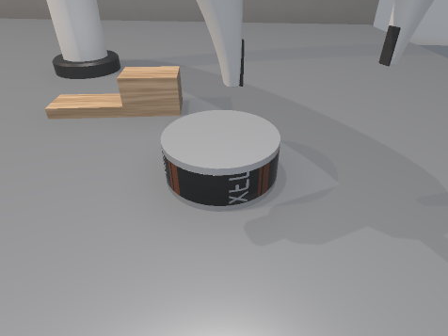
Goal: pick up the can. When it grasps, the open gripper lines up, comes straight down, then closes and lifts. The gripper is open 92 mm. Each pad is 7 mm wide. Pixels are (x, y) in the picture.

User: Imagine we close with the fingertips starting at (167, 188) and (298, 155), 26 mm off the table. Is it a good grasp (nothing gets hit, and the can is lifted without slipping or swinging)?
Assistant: No.
